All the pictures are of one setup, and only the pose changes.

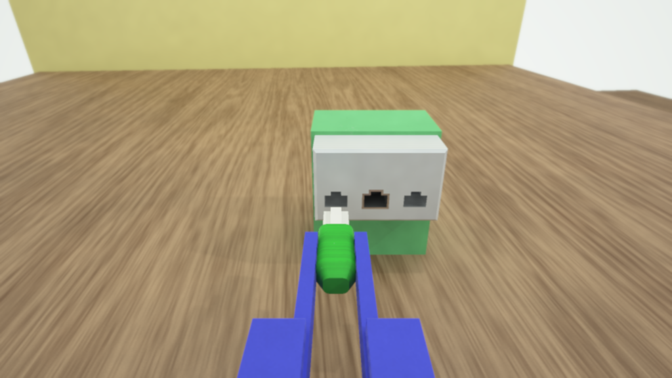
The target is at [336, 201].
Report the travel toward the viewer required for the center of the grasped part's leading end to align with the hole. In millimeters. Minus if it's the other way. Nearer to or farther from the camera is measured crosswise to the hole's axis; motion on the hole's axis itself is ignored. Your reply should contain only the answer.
0.0
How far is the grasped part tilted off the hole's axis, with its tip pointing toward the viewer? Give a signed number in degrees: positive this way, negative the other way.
0.0
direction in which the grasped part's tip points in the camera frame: [0.00, -0.45, 0.89]
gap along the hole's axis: 15.7 mm

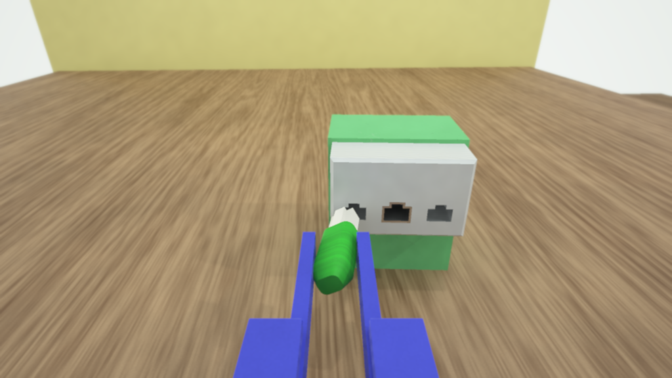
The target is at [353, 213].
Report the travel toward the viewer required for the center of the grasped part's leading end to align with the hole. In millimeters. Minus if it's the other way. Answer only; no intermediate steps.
1.2
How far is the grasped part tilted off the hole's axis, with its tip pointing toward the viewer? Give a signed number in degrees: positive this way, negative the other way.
-0.3
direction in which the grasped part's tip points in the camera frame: [0.14, -0.44, 0.89]
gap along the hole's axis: 1.6 mm

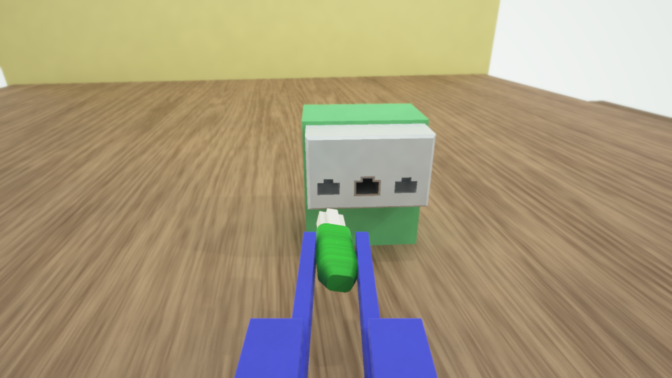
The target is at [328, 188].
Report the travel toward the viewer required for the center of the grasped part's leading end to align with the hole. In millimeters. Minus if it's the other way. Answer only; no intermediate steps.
6.3
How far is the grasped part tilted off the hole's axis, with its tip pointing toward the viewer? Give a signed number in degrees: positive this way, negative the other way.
0.0
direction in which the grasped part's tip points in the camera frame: [-0.09, -0.41, 0.91]
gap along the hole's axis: 21.0 mm

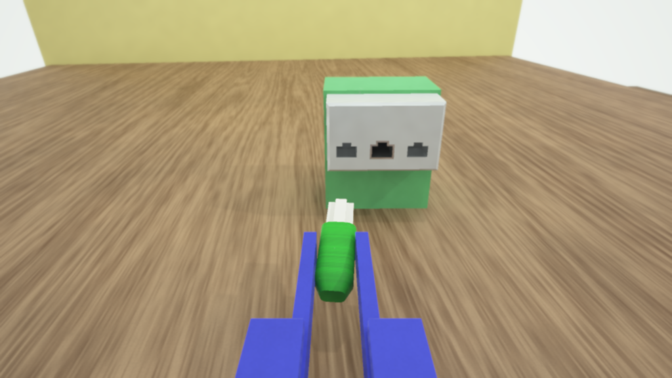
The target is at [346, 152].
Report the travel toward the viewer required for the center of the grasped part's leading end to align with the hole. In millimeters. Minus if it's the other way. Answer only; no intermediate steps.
8.9
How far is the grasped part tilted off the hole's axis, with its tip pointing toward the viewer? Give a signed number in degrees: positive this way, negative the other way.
13.6
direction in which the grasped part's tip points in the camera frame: [0.08, -0.65, 0.76]
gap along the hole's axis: 49.1 mm

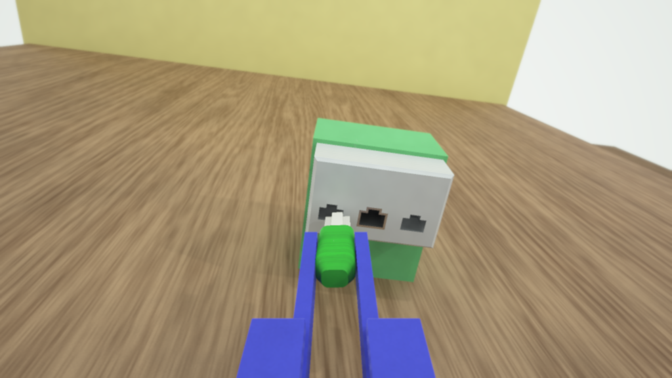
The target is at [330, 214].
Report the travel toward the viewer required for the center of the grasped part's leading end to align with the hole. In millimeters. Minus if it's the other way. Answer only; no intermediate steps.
2.7
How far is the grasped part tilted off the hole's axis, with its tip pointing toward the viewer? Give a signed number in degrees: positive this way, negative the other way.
-4.9
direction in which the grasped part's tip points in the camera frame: [0.03, -0.33, 0.94]
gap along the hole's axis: 3.0 mm

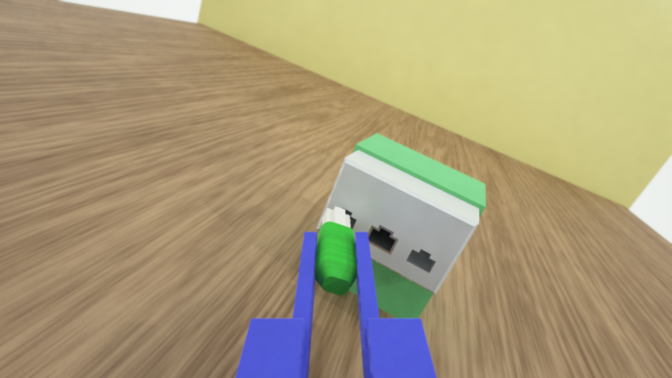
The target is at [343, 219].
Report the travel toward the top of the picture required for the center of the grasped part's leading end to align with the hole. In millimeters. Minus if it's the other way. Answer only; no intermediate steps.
-2.1
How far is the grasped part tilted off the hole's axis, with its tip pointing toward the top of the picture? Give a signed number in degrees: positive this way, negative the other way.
10.3
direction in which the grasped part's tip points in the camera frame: [0.00, -0.45, 0.89]
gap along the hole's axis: 2.6 mm

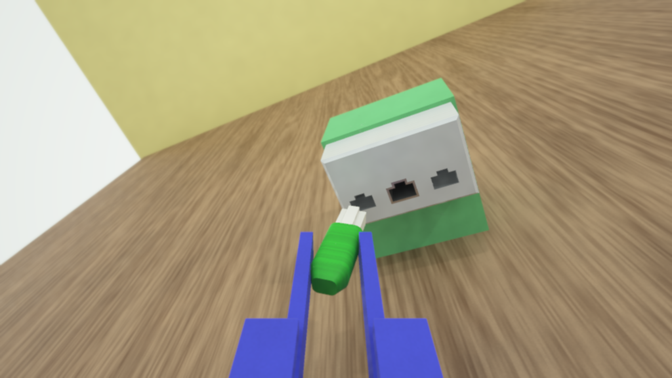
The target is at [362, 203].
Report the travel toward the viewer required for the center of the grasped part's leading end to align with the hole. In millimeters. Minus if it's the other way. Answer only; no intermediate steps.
1.0
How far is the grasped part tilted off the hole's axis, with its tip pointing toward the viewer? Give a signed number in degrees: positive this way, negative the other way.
2.3
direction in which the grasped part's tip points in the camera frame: [0.27, -0.48, 0.84]
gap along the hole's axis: 10.3 mm

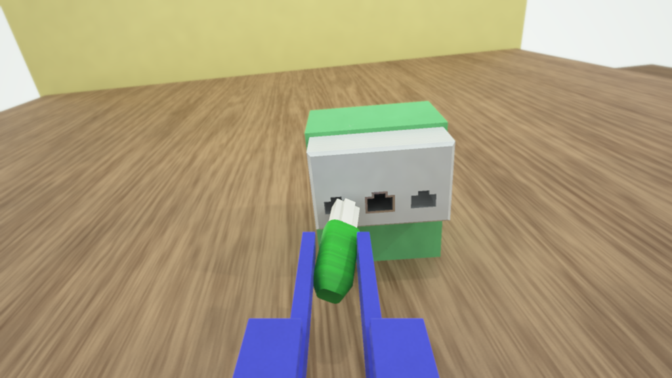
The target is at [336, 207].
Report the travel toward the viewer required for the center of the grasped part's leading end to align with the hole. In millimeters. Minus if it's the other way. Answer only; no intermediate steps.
-0.6
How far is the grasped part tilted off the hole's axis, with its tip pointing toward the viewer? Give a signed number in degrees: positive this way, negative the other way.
14.0
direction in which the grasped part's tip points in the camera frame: [0.14, -0.65, 0.75]
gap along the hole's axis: 1.2 mm
